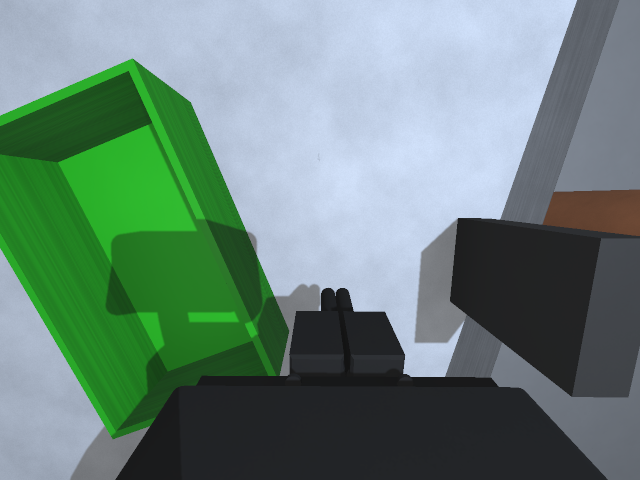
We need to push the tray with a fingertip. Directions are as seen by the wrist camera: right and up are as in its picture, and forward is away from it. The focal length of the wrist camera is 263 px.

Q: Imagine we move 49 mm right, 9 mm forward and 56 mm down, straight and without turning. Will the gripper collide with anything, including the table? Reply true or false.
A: false

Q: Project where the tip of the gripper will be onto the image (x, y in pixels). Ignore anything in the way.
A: [414, 391]
